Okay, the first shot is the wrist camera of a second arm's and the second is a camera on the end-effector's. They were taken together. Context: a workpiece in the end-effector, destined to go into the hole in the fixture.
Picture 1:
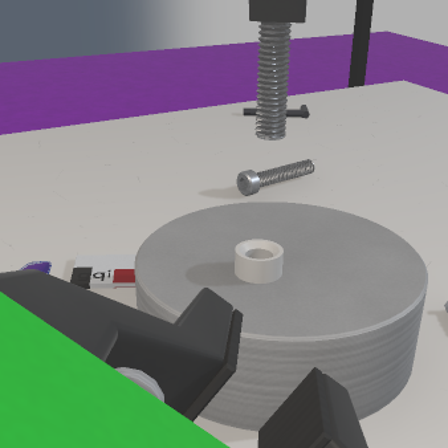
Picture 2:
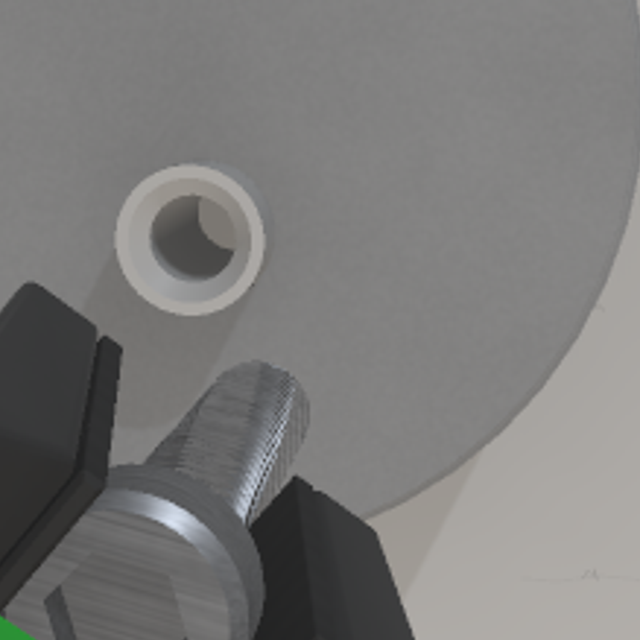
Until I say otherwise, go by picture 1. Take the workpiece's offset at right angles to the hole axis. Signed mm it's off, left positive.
-2 mm

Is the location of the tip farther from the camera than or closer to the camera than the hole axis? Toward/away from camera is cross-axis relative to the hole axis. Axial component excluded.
Closer

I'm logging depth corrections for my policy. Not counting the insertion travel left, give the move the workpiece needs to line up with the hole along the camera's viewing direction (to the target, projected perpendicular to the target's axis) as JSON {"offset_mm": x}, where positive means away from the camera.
{"offset_mm": 15}
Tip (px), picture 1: (270, 135)
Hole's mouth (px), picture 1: (259, 249)
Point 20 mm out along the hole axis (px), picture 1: (261, 187)
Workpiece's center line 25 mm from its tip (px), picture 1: (274, 32)
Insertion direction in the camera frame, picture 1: [-0.05, 0.86, 0.51]
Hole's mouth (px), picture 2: (189, 240)
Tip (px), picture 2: (258, 412)
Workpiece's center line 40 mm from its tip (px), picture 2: (145, 578)
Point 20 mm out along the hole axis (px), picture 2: (146, 267)
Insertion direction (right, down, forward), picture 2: [0.17, -0.15, 0.97]
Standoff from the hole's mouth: 40 mm
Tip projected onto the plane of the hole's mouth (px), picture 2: (317, 324)
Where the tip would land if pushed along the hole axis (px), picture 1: (264, 273)
